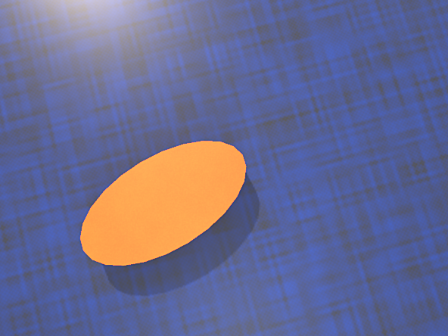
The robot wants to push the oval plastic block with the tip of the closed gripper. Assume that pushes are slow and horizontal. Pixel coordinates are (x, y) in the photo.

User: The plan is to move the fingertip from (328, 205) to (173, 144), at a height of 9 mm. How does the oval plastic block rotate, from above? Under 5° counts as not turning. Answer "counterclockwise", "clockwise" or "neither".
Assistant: counterclockwise
